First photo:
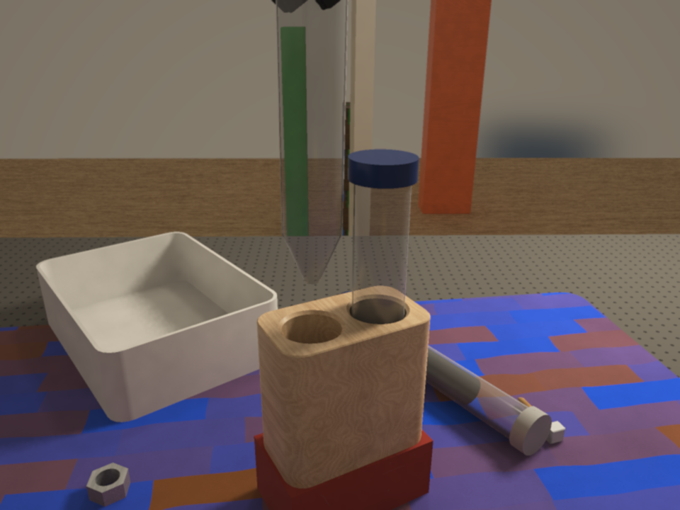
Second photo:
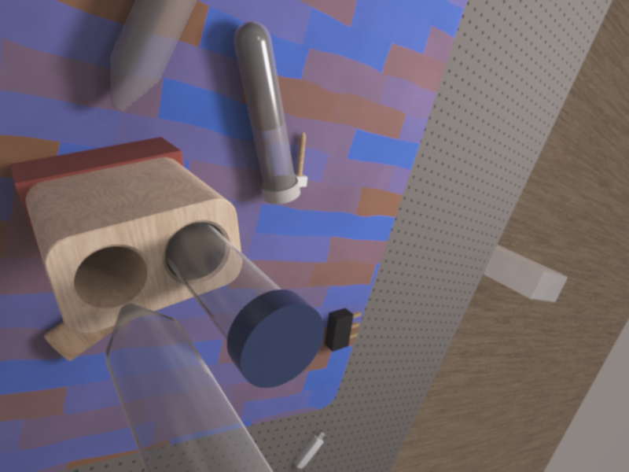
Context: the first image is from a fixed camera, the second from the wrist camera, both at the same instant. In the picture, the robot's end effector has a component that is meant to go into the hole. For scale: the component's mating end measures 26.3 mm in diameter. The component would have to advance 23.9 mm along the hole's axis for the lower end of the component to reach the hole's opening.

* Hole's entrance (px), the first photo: (311, 325)
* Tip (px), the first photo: (312, 280)
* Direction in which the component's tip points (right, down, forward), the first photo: [-0.02, 0.91, 0.42]
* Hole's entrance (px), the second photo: (113, 279)
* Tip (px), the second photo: (128, 310)
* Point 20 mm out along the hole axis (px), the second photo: (125, 303)
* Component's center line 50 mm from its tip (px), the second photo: (172, 400)
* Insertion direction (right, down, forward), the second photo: [-0.56, -0.38, 0.74]
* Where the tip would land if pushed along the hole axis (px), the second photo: (113, 282)
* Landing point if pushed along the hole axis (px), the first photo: (312, 327)

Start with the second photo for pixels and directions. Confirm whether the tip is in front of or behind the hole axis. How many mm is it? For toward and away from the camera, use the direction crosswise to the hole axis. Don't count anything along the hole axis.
Behind, 1 mm

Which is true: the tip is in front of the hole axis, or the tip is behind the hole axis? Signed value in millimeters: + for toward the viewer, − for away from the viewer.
-1

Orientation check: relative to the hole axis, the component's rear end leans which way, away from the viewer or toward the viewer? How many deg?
Away, 2°

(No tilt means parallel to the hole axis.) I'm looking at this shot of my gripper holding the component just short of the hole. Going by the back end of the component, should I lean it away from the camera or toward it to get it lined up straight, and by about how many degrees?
Toward the camera, 2°
